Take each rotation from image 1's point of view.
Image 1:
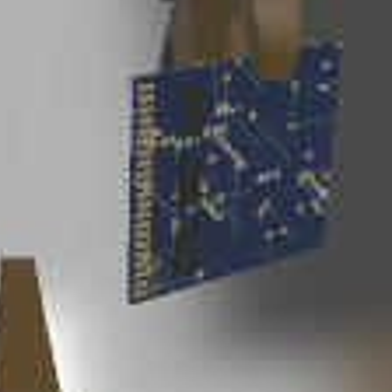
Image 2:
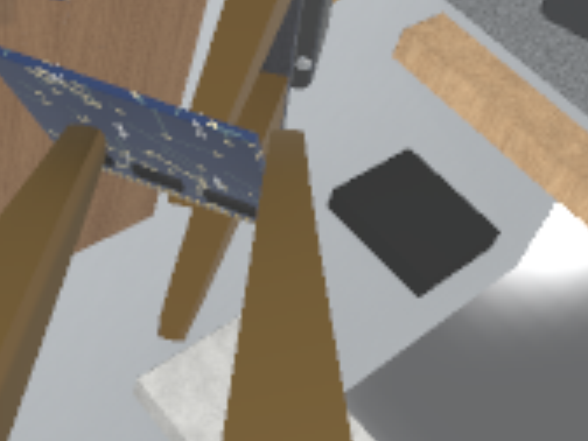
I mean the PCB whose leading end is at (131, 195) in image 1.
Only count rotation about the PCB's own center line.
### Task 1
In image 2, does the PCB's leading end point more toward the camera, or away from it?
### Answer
away
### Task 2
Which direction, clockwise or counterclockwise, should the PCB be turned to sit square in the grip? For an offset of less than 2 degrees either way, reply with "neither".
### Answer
clockwise
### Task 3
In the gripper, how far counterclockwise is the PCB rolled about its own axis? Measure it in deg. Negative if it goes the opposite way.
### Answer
18
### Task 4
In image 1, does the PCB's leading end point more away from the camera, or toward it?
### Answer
toward
